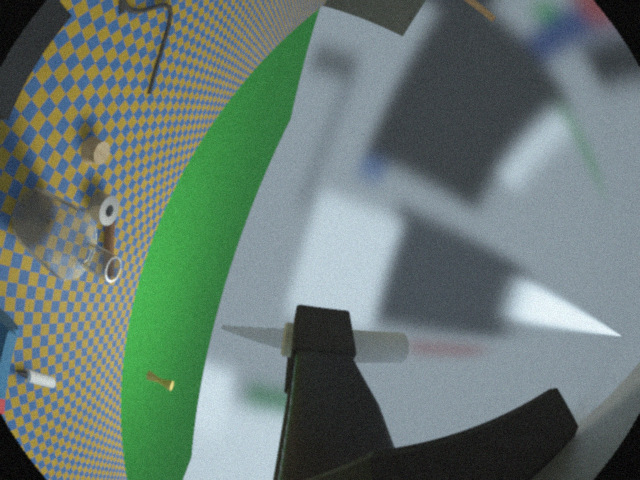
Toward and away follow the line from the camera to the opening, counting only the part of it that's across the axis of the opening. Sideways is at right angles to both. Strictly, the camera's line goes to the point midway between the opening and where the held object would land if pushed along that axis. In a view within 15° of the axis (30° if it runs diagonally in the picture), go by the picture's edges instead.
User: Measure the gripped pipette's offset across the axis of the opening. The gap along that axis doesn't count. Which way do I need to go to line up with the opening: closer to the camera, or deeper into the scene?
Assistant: Deeper into the scene.
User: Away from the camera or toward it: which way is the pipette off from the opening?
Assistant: toward
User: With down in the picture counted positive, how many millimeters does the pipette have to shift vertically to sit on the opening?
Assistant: -4.4 mm
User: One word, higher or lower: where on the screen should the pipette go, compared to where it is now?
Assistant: higher
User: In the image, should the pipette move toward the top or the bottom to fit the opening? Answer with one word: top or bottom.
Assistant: top
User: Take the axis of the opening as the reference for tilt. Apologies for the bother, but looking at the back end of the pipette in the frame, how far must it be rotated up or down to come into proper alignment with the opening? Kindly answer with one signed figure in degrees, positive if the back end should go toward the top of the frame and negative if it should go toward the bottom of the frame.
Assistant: -5°
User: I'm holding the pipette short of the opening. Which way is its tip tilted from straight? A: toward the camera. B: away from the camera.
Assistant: B
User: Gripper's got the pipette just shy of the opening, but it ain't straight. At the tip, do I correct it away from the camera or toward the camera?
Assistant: Toward
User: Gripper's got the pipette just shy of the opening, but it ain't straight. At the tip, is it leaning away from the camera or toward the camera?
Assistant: Away
